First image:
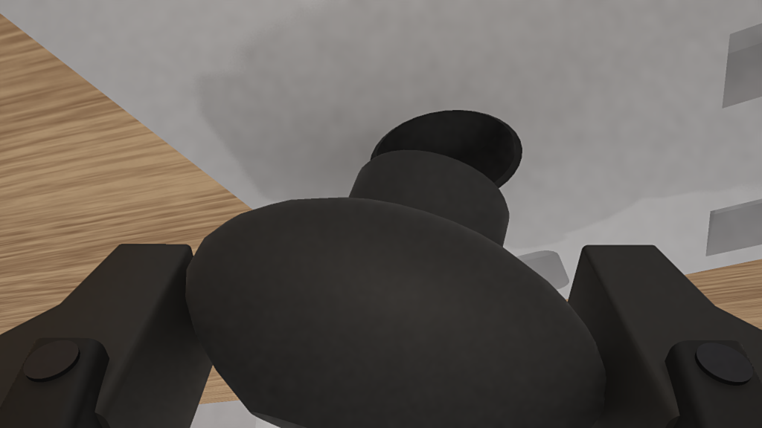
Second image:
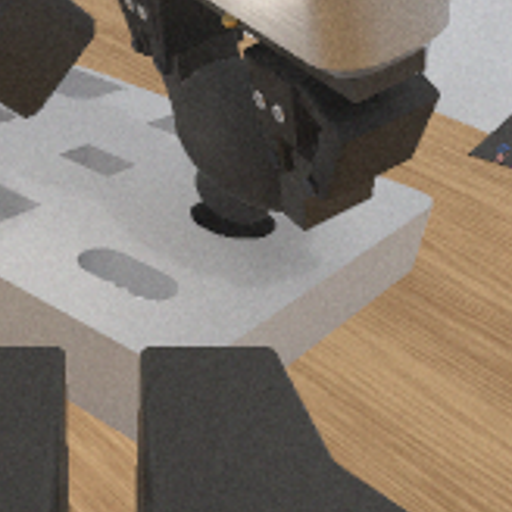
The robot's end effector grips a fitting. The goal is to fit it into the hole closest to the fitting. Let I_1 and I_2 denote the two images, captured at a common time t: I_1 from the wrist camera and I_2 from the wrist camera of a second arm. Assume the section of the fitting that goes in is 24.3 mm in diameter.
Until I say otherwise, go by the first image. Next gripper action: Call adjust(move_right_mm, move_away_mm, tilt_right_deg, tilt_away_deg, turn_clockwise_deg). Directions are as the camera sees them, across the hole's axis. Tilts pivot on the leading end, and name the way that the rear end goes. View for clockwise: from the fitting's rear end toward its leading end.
adjust(2.7, 5.3, 21, -1, 0)
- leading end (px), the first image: (432, 197)
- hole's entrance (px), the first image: (445, 164)
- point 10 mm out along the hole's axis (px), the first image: (451, 211)
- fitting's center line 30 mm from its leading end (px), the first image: (371, 385)
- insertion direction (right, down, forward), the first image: [-0.04, -0.83, 0.55]
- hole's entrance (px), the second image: (232, 218)
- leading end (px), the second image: (231, 194)
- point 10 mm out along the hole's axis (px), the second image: (238, 188)
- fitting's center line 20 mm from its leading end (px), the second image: (260, 144)
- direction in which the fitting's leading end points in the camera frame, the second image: [-0.31, 0.63, 0.71]
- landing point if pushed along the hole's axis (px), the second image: (225, 225)
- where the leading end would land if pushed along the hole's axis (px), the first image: (426, 147)

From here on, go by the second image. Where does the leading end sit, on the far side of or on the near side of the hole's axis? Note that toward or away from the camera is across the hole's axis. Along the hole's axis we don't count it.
near side

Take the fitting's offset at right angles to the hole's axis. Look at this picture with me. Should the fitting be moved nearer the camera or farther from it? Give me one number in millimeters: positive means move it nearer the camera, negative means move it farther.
-5.7 mm
